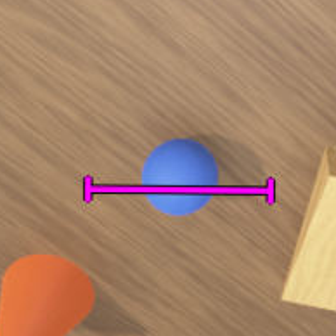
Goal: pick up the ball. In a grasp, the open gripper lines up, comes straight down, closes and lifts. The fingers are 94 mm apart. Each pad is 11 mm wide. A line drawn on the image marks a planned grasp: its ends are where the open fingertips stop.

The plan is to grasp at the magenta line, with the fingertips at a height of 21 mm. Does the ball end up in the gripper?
Yes.
